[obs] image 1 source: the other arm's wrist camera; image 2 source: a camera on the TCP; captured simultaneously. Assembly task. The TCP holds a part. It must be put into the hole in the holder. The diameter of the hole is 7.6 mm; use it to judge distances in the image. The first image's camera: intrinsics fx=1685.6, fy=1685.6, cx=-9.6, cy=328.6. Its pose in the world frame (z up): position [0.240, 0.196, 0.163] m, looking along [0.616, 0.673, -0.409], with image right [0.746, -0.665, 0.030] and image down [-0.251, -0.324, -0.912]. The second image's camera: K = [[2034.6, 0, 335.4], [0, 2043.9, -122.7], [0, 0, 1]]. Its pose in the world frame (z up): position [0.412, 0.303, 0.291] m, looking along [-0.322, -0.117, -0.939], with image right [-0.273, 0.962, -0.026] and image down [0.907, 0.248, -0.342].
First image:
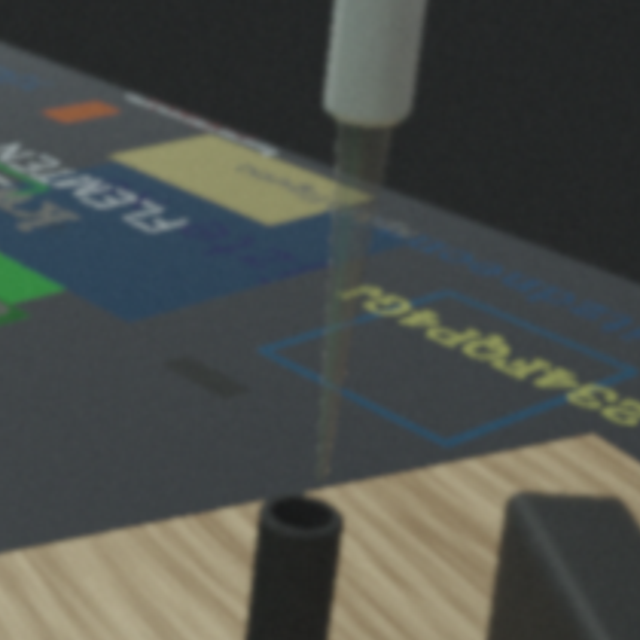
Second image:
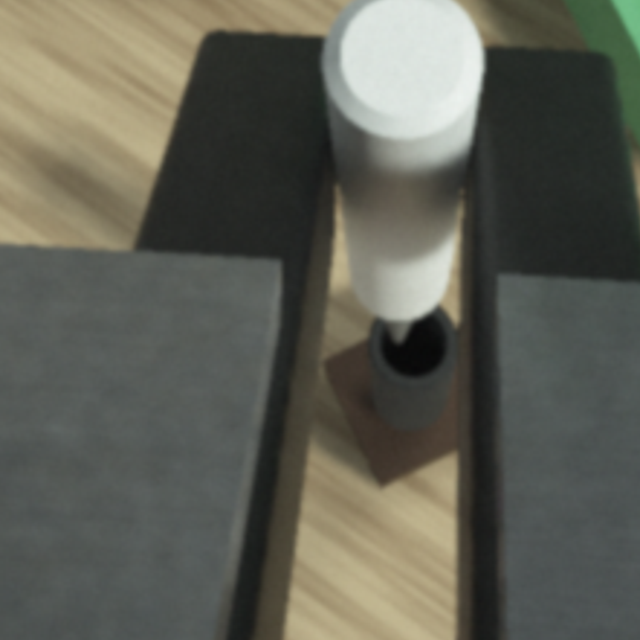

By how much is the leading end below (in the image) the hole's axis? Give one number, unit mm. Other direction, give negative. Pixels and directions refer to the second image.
0.0
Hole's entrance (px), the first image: (301, 513)
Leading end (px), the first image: (320, 479)
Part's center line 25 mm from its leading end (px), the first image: (345, 279)
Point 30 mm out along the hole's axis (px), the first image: (330, 276)
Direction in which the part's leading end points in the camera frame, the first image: [-0.03, 0.91, 0.41]
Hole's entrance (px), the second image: (413, 342)
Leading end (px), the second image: (397, 336)
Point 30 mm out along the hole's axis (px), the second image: (416, 302)
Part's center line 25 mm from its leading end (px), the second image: (398, 302)
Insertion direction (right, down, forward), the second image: [0.03, 0.34, 0.94]
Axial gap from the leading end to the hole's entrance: 5.1 mm
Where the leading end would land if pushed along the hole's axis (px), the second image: (397, 342)
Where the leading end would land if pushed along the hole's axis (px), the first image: (315, 517)
